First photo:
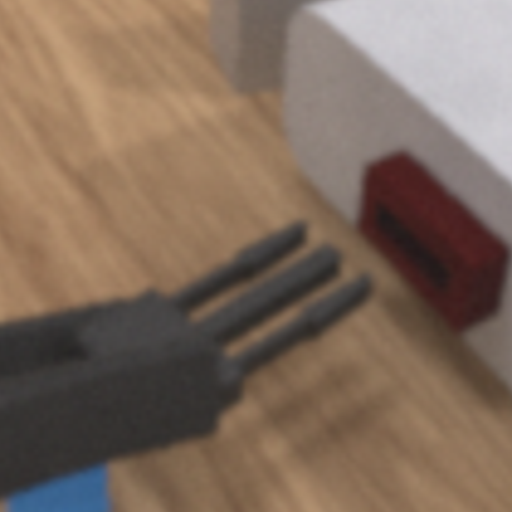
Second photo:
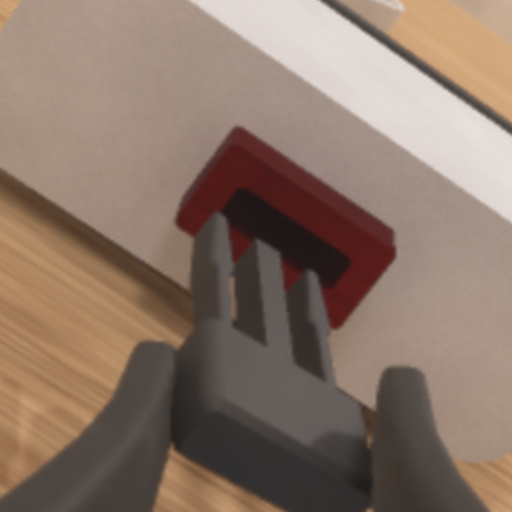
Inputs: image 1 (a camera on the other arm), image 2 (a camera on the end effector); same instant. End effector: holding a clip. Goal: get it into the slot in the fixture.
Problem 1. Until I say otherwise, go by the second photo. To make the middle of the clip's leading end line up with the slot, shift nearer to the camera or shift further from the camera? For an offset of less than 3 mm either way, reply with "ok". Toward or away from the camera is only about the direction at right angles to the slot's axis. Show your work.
The second photo: tip at (255, 258), slot at (285, 238)
The first photo: tip at (335, 258), slot at (411, 247)
Let g be the gap along the axis, d the offset away from the second photo's camera, and s the offset to the right in the second photo
s ≈ -3.9 mm
In the second photo it looks 3.0 mm out along the axis: 0.39 g + 0.92 d + 0.02 s = 3.0
In the first photo it looks 12.2 mm out along the axis: 0.86 g + 0.19 d - 0.47 s = 12.2
Solving: g = 12.5 mm, d = -1.9 mm
Final answer: ok
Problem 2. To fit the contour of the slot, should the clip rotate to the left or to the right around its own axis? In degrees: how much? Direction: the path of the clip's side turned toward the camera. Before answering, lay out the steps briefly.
Across its tip, its midline runs from (203, 225) to (306, 289)
Matched to the slot, that would run from (202, 227) to (307, 287)
So it's rolled about 2° to the right
Final answer: Left, 2°
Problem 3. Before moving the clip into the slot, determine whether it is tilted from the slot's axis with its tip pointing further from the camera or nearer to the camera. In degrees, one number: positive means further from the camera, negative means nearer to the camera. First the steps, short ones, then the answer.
If it were straight, the clip would be seen about 24° from end-on
It's seen about 30° from end-on
Its rear end leans 30 - 24 = 6° further from the camera, so its tip points nearer to the camera
Final answer: -6
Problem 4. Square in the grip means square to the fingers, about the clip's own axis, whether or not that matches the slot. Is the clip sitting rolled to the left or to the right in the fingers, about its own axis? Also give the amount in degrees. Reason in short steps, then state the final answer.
Across its tip, its midline runs from (203, 225) to (306, 289)
Square in the fingers, that would run from (191, 255) to (319, 260)
So it's rolled about 32° to the right
Final answer: Right, 32°
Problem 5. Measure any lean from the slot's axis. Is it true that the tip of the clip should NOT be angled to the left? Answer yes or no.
yes
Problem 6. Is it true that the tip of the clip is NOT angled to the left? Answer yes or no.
no
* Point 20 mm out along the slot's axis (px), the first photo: (312, 289)
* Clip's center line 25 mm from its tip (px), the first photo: (219, 329)
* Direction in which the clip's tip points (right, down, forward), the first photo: [0.81, -0.43, 0.40]
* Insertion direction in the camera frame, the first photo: [0.89, -0.33, 0.32]
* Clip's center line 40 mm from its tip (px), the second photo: (273, 440)
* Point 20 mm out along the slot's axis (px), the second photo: (280, 297)
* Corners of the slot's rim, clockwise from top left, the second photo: (240, 183), (354, 260), (329, 292), (215, 217)
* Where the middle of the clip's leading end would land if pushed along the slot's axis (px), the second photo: (260, 223)
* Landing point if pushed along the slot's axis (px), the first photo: (395, 233)
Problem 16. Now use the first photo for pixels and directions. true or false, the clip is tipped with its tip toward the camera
false
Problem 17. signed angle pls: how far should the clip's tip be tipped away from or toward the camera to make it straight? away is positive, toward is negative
-4°
